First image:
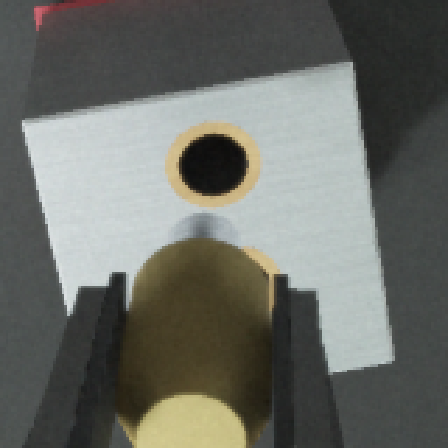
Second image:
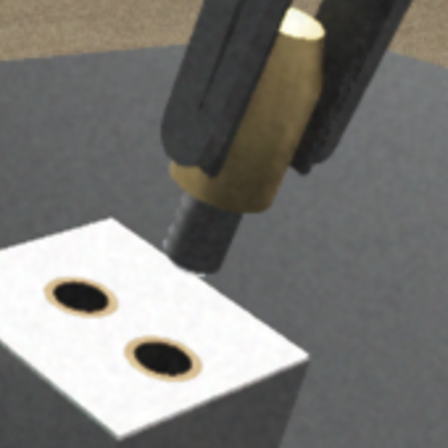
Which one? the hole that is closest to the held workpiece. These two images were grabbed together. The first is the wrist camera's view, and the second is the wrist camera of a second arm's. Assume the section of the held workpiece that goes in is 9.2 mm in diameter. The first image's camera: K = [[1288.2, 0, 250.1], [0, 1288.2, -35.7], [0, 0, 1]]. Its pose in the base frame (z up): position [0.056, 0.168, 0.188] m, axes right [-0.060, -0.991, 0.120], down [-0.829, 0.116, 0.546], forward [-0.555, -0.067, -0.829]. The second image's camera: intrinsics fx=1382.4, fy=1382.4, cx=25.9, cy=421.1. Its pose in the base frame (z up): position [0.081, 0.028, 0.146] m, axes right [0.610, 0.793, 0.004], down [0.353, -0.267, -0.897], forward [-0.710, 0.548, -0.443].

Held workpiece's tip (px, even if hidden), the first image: (204, 241)
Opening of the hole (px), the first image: (213, 165)
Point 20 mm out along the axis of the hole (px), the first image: (223, 244)
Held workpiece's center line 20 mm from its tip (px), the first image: (198, 329)
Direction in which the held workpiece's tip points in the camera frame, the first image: [0.00, -0.27, 0.96]
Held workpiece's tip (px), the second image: (188, 264)
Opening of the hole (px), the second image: (163, 358)
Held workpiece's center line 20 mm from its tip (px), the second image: (236, 147)
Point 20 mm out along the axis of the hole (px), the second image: (194, 247)
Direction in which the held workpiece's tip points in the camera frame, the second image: [-0.27, 0.76, 0.59]
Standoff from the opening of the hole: 15 mm
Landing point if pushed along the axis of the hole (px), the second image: (165, 348)
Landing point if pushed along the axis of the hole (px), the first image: (198, 180)
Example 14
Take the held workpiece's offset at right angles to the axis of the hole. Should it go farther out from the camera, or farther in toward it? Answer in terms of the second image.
Farther in toward the camera, 3 mm.
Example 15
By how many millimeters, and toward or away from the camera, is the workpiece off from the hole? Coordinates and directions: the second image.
3 mm away from the camera.
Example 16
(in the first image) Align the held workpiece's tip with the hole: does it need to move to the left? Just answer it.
No
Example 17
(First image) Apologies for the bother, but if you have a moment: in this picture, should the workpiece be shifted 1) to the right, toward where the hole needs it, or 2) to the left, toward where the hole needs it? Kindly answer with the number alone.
1
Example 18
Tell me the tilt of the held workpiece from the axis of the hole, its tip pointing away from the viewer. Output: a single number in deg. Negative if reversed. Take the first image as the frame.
4
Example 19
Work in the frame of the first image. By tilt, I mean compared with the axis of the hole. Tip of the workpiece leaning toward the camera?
No
